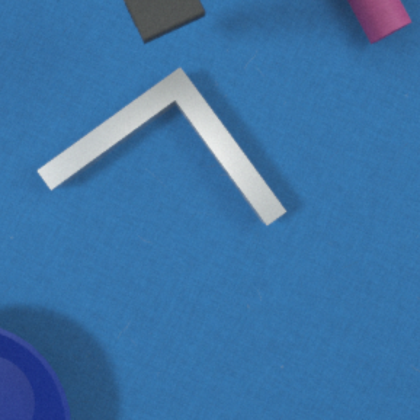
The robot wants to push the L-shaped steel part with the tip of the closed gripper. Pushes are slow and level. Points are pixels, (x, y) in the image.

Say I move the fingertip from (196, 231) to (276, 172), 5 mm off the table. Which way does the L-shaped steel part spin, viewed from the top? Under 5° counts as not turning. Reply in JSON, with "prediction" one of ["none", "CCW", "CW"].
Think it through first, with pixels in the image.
In the image, it goes mostly right.
The center of mass is at (170, 142).
The push's line passes below the center of mass.
Pushing right, below the center of mass, turns it counterclockwise.
Answer: {"prediction": "CCW"}
